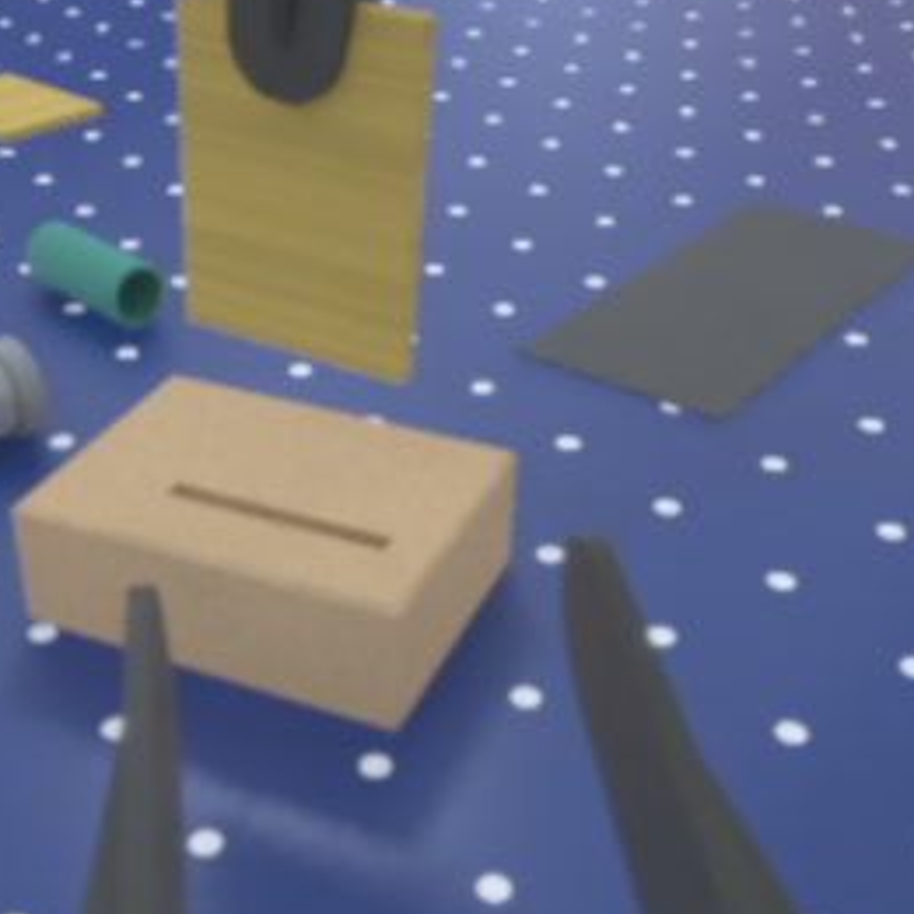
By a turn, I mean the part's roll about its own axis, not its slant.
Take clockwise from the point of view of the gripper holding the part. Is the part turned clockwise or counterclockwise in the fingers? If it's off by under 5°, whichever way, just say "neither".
neither
